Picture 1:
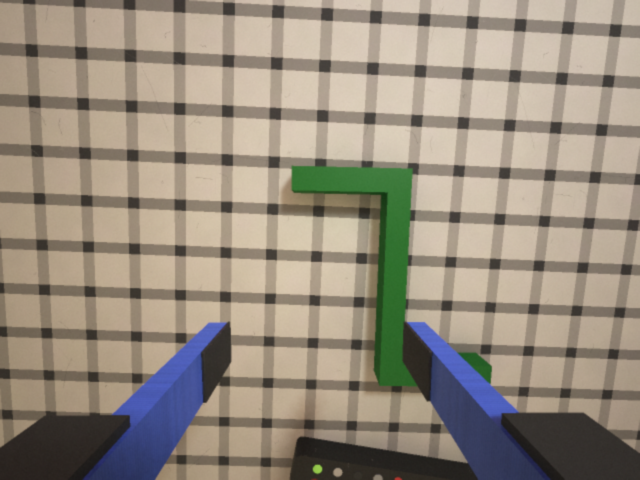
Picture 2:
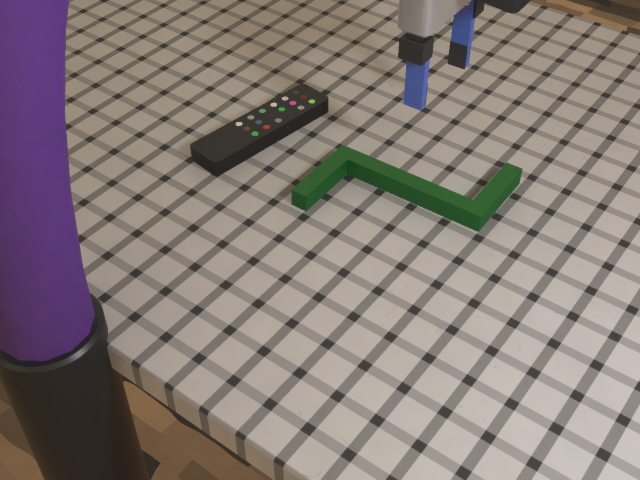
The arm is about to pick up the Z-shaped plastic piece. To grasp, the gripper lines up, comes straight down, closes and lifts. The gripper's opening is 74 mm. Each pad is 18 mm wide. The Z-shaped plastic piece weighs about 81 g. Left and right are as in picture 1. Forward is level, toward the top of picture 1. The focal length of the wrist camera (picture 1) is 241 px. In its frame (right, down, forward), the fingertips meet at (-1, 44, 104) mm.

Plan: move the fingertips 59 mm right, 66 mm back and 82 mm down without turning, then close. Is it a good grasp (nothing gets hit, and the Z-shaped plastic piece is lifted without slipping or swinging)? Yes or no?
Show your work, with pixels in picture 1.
Open fingertips: (345, 369) and (437, 368)
Their height above the table: 6 mm
Way in: a finger hits the Z-shaped plastic piece at (447, 367).
Answer: No
